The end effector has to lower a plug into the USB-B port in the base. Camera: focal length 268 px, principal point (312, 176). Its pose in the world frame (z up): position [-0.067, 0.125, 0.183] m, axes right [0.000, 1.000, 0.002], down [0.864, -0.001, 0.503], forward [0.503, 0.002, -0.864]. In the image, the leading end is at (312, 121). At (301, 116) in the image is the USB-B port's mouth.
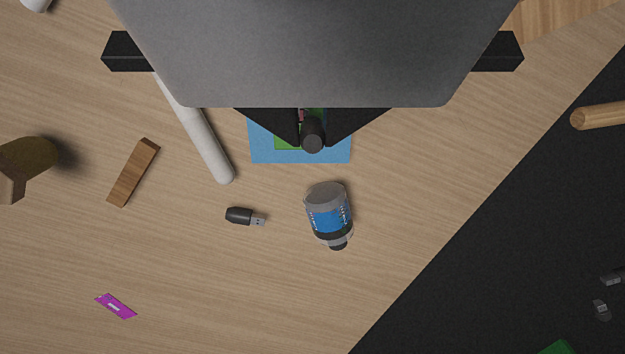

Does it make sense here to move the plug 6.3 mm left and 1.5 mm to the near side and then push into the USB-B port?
Yes. It's already straight, so go ahead.

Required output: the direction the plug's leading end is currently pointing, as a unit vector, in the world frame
[0.00, 0.00, -1.00]

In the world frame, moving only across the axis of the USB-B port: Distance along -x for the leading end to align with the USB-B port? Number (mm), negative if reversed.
1.9

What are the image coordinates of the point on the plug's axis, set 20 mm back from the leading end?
(312, 134)

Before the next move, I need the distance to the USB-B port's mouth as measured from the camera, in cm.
15.9 cm

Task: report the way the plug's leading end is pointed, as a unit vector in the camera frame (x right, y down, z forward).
[-0.01, -0.50, 0.87]

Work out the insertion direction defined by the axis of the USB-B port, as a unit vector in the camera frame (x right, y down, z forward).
[0.00, -0.50, 0.86]

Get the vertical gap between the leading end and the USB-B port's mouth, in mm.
4.5

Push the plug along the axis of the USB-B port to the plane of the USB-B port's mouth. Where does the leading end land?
(312, 119)
